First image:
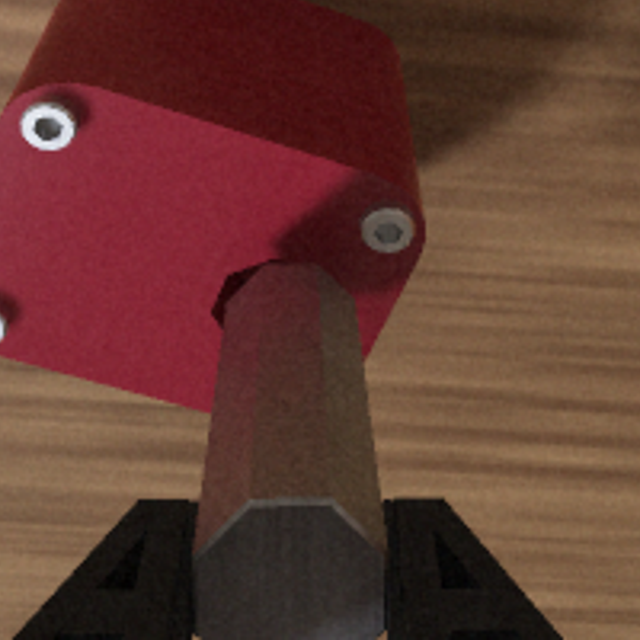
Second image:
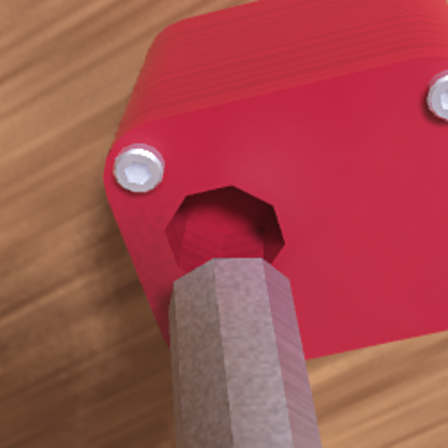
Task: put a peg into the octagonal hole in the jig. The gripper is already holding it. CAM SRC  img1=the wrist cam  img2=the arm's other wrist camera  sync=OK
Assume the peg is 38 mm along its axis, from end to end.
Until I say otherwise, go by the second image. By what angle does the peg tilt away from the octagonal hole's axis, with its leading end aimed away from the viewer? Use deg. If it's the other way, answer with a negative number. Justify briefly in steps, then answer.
If it were straight, the peg would be seen about 40° from end-on
It's seen about 55° from end-on
Its rear end leans 55 - 40 = 15° away from the viewer, so its leading end points toward the viewer
Answer: -15
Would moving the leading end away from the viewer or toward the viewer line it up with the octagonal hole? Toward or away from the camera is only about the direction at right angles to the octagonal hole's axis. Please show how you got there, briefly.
The second image: leading end at (228, 293), octagonal hole at (225, 237)
The first image: leading end at (291, 324), octagonal hole at (276, 310)
Let g be the gap along the axis, d the offset away from the second image's camera, and s the offset to the right in the second image
s ≈ 1.1 mm
In the second image it looks 6.6 mm out along the axis: 0.59 g + 0.81 d - 0.01 s = 6.6
In the first image it looks 1.4 mm out along the axis: 0.71 g - 0.55 d - 0.44 s = 1.4
Solving: g = 5.7 mm, d = 4.0 mm
Answer: Toward
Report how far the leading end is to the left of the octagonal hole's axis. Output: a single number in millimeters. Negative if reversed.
-1.1
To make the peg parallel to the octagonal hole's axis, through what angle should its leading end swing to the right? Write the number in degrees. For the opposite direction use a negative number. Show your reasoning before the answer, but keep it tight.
Leading end at (228, 293)
10 mm back along its center line: (237, 367)
If it were straight, that would be at (223, 352)
The difference has a component of 16.3 px to the right
At about 8.85 px/mm, that's 16.3 / 8.85 = 1.8 mm
Its rear end leans asin(1.8 / 10) = 10° that way, so its leading end points to the left
Answer: 10
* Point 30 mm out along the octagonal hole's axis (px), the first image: (264, 573)
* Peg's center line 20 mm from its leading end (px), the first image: (290, 440)
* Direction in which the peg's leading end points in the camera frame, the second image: [-0.16, -0.58, 0.80]
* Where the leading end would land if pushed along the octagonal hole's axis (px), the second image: (231, 263)
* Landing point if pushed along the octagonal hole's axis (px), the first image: (292, 285)
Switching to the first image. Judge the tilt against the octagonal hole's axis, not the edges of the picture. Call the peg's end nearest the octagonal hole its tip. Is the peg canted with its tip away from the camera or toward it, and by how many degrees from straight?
Tip away from the camera, 18°
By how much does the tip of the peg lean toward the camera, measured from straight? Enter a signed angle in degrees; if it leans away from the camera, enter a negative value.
-18°
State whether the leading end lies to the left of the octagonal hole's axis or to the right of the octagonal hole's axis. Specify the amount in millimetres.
1.7 mm right
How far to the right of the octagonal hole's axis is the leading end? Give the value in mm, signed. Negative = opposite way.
1.7
